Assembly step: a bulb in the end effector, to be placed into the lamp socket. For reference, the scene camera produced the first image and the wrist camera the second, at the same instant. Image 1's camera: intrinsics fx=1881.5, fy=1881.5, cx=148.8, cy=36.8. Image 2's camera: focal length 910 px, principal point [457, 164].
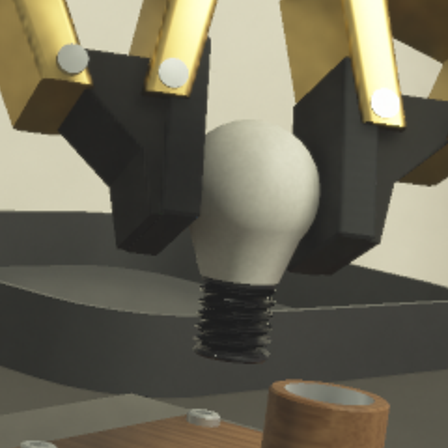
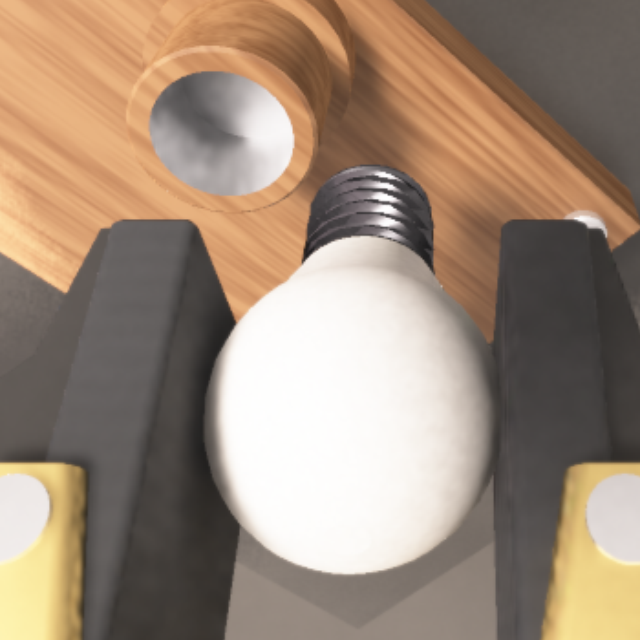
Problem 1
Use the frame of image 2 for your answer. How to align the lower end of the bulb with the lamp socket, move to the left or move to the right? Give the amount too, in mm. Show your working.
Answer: Leading end at [372, 213], lamp socket at [221, 135]
Gap along the axis ≈ 2.8 mm
Pushed straight in, it lands at [374, 197]
Its miss has a component of 163.1 px to the right
Scale that way ≈ 10.43 px/mm
Offset = 163.1 / 10.43 = 15.6 mm
Answer: 15.6 mm left

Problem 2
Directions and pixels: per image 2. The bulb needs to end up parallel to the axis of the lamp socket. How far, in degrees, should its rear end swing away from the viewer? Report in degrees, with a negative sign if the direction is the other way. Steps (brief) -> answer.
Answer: If it were straight, the bulb would be seen about 34° from end-on
It's seen about 35° from end-on
Its rear end leans 35 - 34 = 1° away from the viewer, so its leading end points toward the viewer
Answer: -1

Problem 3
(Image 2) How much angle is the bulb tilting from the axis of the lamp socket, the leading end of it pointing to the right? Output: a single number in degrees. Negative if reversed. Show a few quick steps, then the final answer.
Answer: Leading end at [372, 213]
30 mm back along its center line: [352, 462]
If it were straight, that would be at [342, 458]
The difference has a component of 11.6 px to the right
At about 14.55 px/mm, that's 11.6 / 14.55 = 0.8 mm
Its rear end leans asin(0.8 / 30) = 2° that way, so its leading end points to the left
Answer: -2

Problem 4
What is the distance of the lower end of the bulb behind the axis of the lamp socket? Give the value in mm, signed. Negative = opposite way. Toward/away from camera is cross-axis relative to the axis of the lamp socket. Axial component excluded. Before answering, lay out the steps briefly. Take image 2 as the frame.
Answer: Image 2: leading end at [372, 213], lamp socket at [221, 135]
Image 1: leading end at [230, 356], lamp socket at [329, 394]
Let g be the gap along the axis, d the offset away from image 2's camera, and s the offset to the right in image 2
s ≈ 15.6 mm
In image 2 it looks 1.3 mm out along the axis: 0.53 g + 0.84 d - 0.14 s = 1.3
In image 1 it looks 3.2 mm out along the axis: 0.98 g + 0.19 d = 3.2
Solving: g = 2.8 mm, d = 2.4 mm
Answer: 2.4
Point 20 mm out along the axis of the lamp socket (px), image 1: [348, 262]
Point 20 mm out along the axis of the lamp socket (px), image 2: [166, 262]
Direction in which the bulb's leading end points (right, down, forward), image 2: [-0.04, -0.52, 0.85]
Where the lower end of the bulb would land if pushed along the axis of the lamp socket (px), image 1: [227, 374]

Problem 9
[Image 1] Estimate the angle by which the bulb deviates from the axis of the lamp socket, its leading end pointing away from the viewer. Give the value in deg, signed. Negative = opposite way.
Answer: 0

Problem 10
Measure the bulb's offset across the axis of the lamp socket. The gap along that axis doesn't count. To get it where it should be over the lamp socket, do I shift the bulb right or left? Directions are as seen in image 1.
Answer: right
